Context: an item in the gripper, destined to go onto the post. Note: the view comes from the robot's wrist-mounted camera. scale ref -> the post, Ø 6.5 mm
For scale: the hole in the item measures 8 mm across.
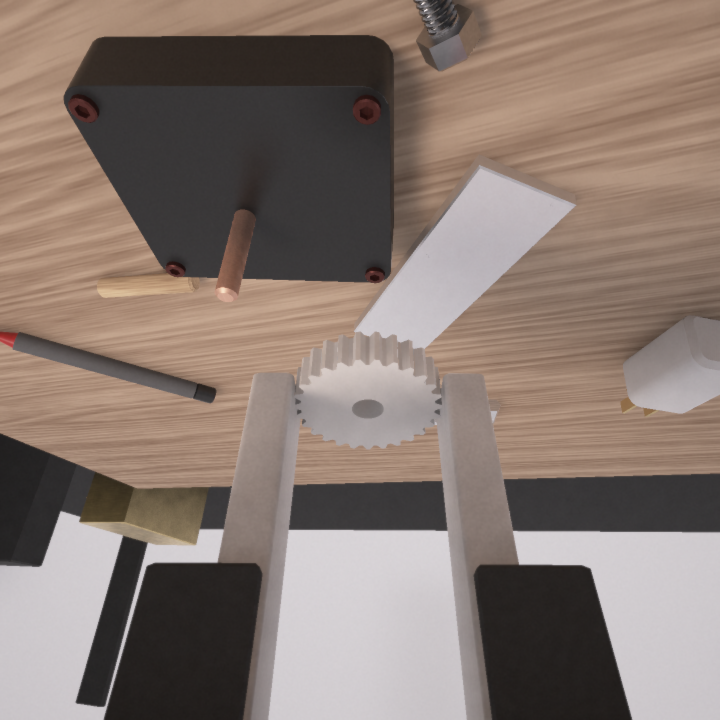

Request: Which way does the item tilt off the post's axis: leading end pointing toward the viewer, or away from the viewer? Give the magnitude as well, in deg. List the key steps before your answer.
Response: Leading end at (368, 381)
10 mm back along its center line: (367, 413)
If it were straight, that would be at (365, 417)
The difference has a component of 3.9 px toward the viewer
At about 1.71 px/mm, that's 3.9 / 1.71 = 2.3 mm
Its back end leans asin(2.3 / 10) = 13° that way, so its leading end points away from the viewer
=> 13° away
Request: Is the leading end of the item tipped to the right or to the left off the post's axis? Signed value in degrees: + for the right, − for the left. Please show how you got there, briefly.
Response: Leading end at (368, 381)
10 mm back along its center line: (367, 413)
If it were straight, that would be at (365, 417)
The difference has a component of 0.8 px to the right
At about 3.98 px/mm, that's 0.8 / 3.98 = 0.2 mm
Its back end leans asin(0.2 / 10) = 1° that way, so its leading end points to the left
=> -1
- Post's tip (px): (225, 297)
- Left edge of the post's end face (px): (217, 296)
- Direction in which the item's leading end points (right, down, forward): [0.01, -0.75, 0.66]
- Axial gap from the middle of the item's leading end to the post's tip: 22.9 mm
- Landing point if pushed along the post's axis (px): (373, 308)
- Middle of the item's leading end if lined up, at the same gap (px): (207, 369)
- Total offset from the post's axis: 41.8 mm
